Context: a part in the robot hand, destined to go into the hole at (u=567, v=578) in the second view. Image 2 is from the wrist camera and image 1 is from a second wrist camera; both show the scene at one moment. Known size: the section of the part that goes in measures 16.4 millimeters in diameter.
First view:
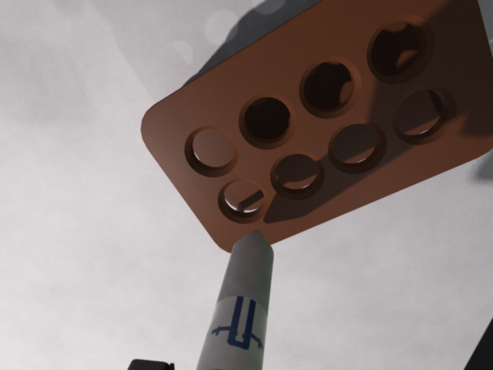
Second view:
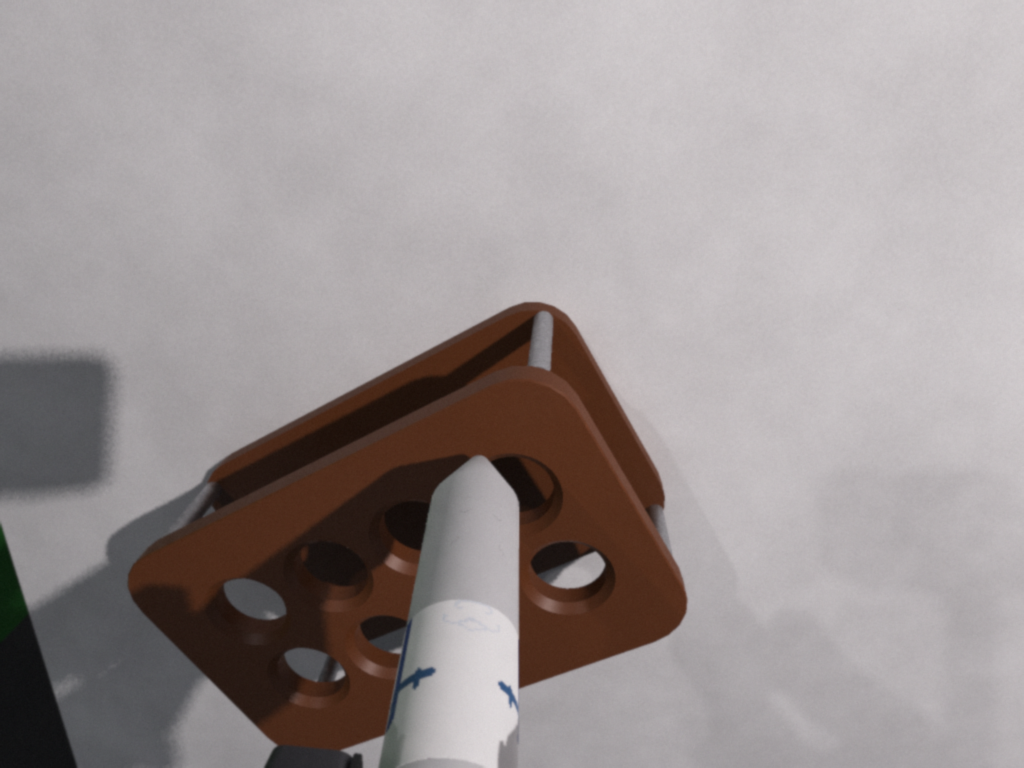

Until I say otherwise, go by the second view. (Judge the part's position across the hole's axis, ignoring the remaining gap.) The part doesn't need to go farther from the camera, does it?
Yes, it does.
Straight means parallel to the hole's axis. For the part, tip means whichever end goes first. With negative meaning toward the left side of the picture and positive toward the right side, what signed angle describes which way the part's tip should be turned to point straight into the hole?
+4°
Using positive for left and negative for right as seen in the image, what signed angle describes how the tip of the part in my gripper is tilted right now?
4°
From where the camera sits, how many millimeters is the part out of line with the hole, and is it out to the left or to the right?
21.5 mm, to the left
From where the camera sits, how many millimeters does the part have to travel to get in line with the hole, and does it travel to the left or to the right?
21.5 mm, to the right
